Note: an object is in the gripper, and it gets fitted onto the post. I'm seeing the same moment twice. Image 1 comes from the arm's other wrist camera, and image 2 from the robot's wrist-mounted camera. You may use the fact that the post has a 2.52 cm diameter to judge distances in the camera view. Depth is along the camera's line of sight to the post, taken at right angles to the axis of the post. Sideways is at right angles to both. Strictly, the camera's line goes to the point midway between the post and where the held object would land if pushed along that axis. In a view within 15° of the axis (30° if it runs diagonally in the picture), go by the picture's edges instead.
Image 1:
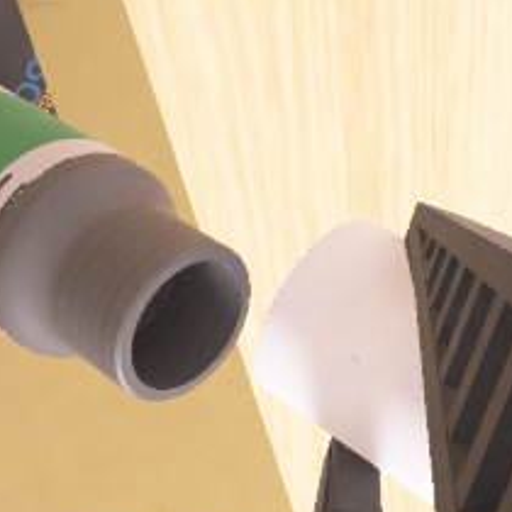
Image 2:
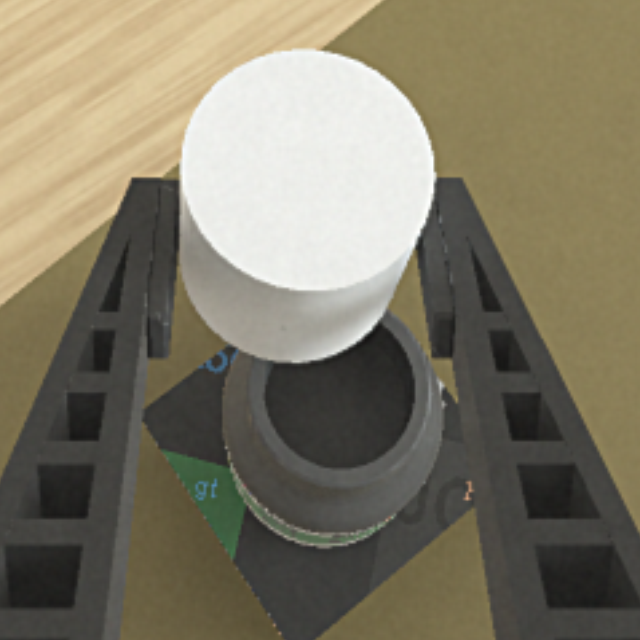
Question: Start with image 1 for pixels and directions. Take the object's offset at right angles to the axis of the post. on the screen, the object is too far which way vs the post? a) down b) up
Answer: b
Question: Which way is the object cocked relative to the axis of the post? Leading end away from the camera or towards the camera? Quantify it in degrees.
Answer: 7° towards
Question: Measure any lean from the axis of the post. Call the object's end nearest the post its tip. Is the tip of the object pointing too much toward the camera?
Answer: Yes
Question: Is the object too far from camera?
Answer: Yes
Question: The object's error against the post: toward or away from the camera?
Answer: Away
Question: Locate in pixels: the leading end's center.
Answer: (322, 306)
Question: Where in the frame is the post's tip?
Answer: (189, 325)
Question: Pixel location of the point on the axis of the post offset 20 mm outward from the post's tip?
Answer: (288, 392)
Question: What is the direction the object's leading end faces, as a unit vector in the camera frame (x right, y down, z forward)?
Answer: [-0.78, -0.46, 0.43]
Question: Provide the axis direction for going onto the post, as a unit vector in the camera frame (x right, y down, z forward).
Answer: [-0.75, -0.41, 0.53]
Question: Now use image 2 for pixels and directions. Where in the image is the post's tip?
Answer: (339, 387)
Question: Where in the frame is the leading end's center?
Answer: (289, 250)
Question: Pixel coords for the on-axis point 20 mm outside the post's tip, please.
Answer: (346, 362)
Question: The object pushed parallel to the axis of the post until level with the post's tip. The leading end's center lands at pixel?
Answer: (288, 266)
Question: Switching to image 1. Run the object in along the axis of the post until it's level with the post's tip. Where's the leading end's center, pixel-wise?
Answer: (276, 279)
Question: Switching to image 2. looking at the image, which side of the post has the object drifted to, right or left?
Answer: left
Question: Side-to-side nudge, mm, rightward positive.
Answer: 6.8 mm
